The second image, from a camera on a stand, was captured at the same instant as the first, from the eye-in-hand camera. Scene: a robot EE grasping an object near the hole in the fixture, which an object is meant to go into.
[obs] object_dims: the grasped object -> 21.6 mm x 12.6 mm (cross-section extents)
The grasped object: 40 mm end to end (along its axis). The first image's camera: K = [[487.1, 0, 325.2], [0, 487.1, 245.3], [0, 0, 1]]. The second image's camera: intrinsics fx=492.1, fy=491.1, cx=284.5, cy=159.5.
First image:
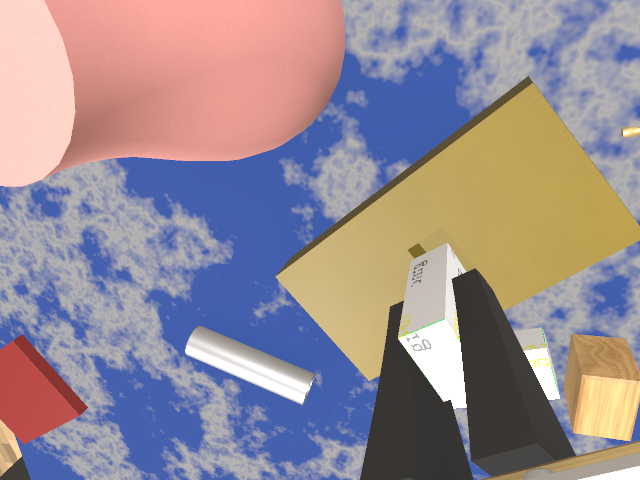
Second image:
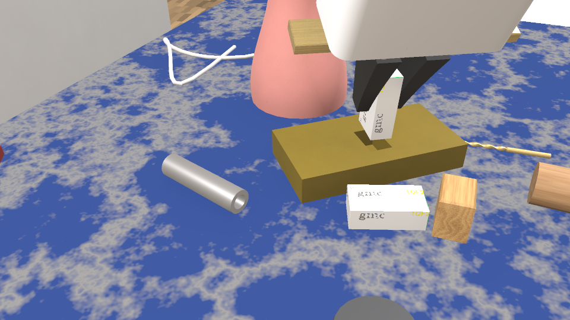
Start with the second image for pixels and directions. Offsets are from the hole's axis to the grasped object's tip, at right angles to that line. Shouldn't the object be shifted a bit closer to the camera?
No

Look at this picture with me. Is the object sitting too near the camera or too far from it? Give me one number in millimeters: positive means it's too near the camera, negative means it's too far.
+0.8 mm

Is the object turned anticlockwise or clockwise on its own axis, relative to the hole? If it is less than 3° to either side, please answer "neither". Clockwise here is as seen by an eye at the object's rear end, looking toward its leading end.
clockwise
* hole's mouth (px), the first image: (446, 265)
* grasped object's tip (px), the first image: (446, 278)
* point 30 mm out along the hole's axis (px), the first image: (438, 315)
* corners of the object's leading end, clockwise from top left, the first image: (410, 260), (447, 242), (482, 297), (446, 312)
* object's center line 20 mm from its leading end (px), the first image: (445, 315)
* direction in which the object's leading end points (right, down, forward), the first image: [0.23, -0.44, 0.87]
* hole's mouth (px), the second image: (372, 139)
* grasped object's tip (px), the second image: (374, 129)
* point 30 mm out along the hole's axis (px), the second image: (377, 94)
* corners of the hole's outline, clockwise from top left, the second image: (353, 132), (374, 128), (392, 147), (370, 151)
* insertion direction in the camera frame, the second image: [0.01, 0.82, 0.57]
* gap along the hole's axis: 7.8 mm
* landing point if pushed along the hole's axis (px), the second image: (373, 140)
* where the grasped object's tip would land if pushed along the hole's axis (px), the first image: (448, 267)
